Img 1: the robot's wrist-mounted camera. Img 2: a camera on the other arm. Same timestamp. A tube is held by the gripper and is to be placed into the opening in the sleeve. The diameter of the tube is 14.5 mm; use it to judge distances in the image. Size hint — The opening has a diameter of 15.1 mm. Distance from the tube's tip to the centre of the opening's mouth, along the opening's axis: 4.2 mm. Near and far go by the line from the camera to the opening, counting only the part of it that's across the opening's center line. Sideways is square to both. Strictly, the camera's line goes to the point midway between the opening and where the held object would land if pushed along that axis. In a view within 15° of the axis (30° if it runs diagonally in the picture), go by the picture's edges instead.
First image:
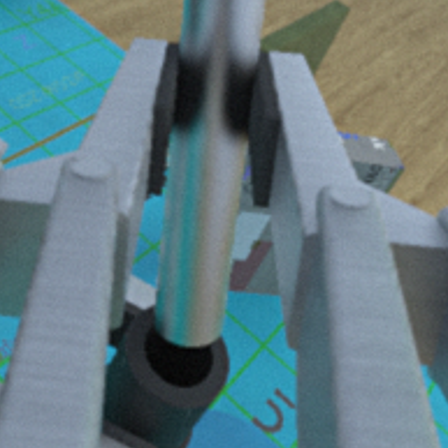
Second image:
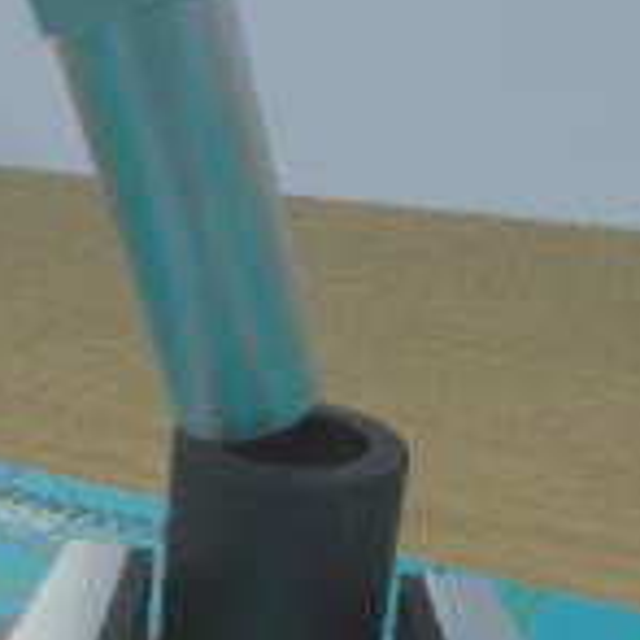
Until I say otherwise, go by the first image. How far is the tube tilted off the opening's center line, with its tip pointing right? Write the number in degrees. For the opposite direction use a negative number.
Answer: 21
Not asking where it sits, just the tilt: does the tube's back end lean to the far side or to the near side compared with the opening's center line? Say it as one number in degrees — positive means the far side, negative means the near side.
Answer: 12
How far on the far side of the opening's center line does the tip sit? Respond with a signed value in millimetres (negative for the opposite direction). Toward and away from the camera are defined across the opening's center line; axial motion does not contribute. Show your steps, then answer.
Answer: The first image: tip at (188, 321), opening at (179, 351)
The second image: tip at (248, 392), opening at (291, 437)
Let g be the gap along the axis, d the offset away from the first image's camera, and s the offset to the right in the first image
s ≈ -1.7 mm
In the first image it looks 5.8 mm out along the axis: 0.56 g + 0.83 d + 0.01 s = 5.8
In the second image it looks 3.7 mm out along the axis: 0.93 g + 0.09 d + 0.35 s = 3.7
Solving: g = 4.2 mm, d = 4.2 mm
Final answer: 4.2
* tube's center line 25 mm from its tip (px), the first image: (200, 216)
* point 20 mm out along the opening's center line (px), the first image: (213, 299)
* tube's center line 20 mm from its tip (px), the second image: (196, 207)
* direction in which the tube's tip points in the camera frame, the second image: [0.27, 0.74, 0.62]
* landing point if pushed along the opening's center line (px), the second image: (244, 434)
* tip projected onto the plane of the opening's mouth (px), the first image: (181, 332)
